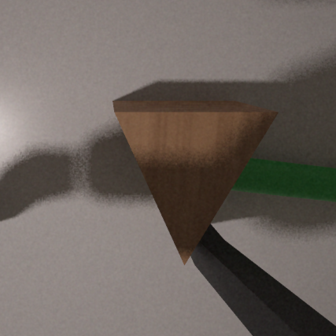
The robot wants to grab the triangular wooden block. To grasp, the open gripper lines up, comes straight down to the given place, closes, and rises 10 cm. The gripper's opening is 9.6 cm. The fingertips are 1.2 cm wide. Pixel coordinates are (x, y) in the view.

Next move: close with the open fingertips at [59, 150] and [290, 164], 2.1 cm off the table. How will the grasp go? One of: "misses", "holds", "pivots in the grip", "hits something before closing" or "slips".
holds
